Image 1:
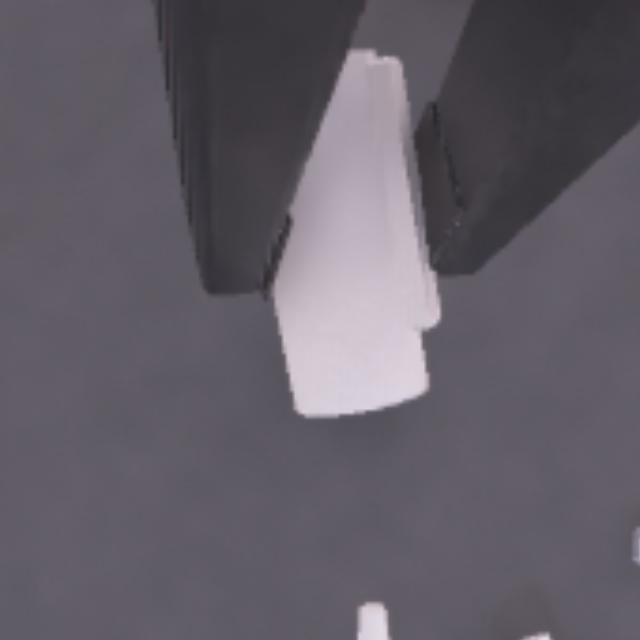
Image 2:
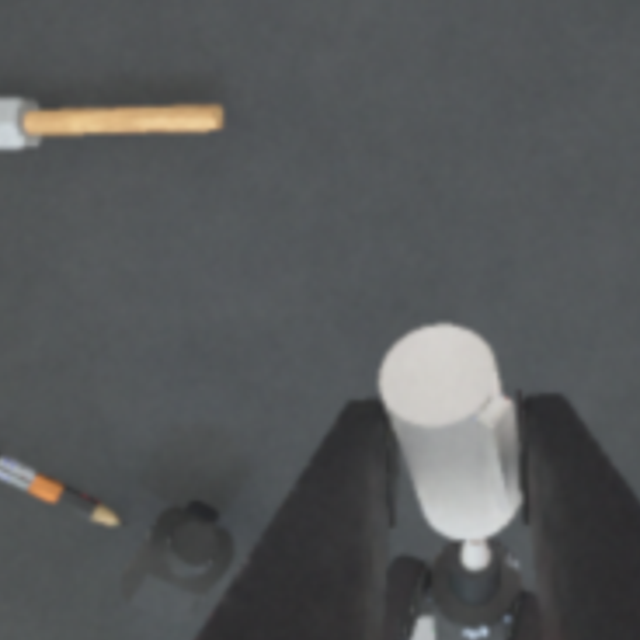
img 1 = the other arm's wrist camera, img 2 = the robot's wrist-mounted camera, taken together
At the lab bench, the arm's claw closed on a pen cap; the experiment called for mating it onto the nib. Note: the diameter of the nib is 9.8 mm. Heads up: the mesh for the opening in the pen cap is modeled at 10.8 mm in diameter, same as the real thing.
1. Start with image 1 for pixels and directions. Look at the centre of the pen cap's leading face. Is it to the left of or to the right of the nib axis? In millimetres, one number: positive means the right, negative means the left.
-0.4

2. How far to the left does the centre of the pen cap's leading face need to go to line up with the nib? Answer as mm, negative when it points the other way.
-0.4

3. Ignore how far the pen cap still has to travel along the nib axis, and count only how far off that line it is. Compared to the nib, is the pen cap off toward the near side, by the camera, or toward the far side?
Toward the near side, 1.7 mm.

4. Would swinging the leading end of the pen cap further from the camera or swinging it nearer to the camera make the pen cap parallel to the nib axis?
further

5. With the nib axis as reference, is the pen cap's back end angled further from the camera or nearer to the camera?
further

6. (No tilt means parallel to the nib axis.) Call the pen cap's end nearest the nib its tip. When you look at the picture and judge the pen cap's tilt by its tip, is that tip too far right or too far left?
The tip is too far right.

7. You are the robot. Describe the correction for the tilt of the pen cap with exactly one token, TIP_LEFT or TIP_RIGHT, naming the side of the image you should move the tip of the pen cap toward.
TIP_LEFT
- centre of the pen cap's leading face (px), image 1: (362, 399)
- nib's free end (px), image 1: (372, 608)
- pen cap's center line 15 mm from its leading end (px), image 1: (337, 259)
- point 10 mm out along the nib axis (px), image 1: (370, 530)
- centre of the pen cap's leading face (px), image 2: (470, 494)
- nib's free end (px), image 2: (475, 537)
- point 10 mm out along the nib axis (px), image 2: (475, 518)
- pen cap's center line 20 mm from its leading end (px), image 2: (452, 428)
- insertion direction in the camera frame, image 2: [-0.01, 0.54, 0.84]
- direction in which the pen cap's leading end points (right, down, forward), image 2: [0.11, 0.62, 0.77]
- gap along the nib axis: 25.9 mm
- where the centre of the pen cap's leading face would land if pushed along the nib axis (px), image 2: (470, 546)
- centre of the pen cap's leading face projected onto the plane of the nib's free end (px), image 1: (369, 614)

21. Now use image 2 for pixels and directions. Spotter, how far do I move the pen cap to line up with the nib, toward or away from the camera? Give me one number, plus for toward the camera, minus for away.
-1.5 mm

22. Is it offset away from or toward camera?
Toward
